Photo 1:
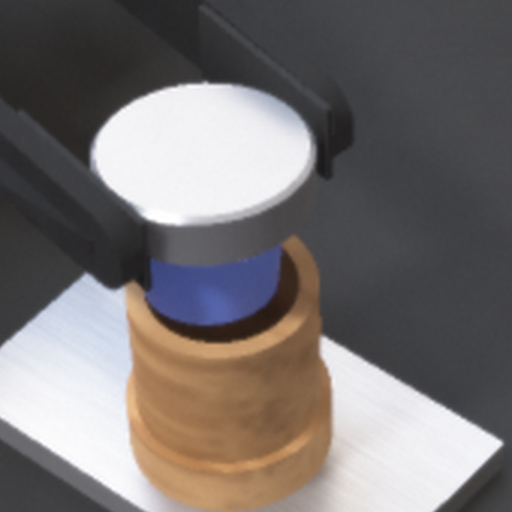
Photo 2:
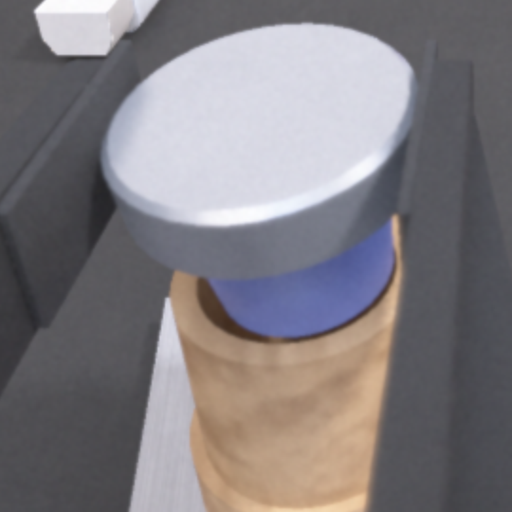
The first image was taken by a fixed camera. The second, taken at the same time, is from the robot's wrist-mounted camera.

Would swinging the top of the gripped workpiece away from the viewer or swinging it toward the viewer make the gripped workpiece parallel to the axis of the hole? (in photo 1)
Toward

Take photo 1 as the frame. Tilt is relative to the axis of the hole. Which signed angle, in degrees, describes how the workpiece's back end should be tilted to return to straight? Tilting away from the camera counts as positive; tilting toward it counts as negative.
-7°

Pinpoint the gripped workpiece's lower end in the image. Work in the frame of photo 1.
[210, 280]

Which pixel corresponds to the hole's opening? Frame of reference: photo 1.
[221, 285]

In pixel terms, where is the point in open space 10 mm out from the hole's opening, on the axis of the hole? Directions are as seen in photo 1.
[218, 244]

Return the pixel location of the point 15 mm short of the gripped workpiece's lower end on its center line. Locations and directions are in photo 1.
[206, 211]

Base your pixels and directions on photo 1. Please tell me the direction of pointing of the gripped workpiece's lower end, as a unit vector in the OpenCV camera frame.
[0.06, 0.64, 0.76]

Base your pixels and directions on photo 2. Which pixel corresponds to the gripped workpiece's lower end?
[307, 266]

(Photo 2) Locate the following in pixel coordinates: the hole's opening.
[298, 269]

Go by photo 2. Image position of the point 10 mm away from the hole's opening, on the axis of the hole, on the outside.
[290, 213]

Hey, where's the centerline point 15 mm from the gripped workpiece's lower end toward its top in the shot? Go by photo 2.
[284, 186]

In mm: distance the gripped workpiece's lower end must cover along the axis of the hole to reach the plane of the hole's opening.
1.6 mm

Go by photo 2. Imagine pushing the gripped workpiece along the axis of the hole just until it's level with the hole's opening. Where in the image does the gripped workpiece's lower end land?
[308, 274]

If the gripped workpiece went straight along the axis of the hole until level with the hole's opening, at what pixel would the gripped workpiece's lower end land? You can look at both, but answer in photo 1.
[210, 286]
